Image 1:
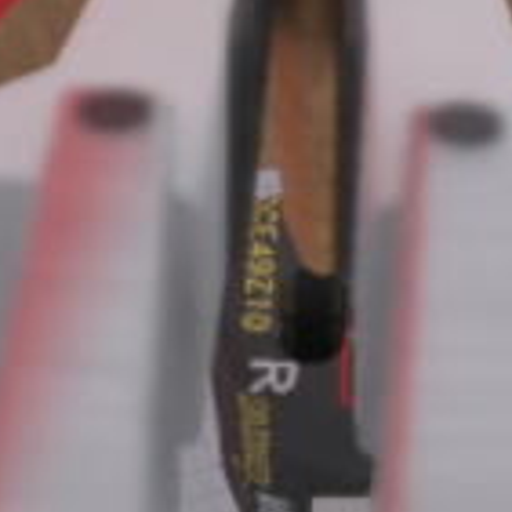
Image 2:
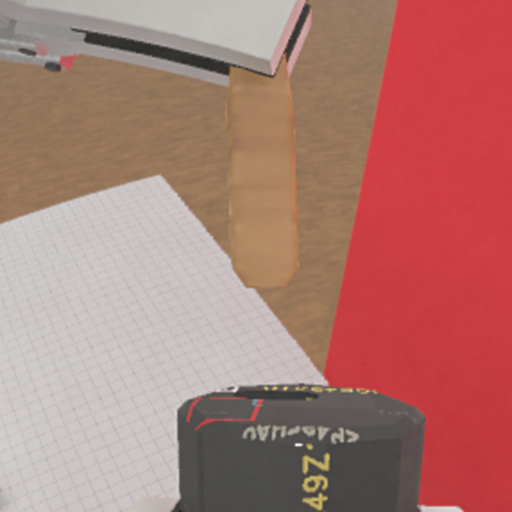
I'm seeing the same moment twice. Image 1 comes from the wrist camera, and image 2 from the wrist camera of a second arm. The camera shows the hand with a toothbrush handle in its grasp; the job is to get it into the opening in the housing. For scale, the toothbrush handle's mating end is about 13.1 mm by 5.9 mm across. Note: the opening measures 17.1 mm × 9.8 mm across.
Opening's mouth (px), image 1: x=312, y=314
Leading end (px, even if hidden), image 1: x=315, y=247
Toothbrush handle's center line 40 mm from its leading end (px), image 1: x=307, y=54
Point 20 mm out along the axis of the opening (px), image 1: x=313, y=238
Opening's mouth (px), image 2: x=276, y=395
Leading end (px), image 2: x=266, y=287
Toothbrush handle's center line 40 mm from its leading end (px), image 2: x=259, y=90
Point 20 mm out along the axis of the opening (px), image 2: x=278, y=293
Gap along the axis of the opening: 21.2 mm
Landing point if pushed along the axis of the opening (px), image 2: x=264, y=395
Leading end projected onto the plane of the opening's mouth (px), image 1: x=313, y=328

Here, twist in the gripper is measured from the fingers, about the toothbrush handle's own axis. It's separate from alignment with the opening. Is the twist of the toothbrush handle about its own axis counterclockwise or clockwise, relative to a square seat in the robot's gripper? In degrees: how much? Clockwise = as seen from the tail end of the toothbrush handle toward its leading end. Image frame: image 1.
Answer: Counterclockwise, 22°

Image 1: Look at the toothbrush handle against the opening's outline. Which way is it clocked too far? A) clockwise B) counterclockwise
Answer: B

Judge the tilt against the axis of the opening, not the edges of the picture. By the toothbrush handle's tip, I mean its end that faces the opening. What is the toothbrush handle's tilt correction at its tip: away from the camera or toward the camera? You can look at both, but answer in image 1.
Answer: The tip needs 3° toward the camera.

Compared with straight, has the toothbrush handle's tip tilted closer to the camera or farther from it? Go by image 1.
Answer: Farther from the camera.

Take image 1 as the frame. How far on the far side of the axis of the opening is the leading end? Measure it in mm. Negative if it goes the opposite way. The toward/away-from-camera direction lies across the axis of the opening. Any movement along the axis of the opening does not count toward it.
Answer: -2.3

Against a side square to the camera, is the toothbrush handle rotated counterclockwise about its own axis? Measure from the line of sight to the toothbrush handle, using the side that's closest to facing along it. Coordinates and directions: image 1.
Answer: Yes
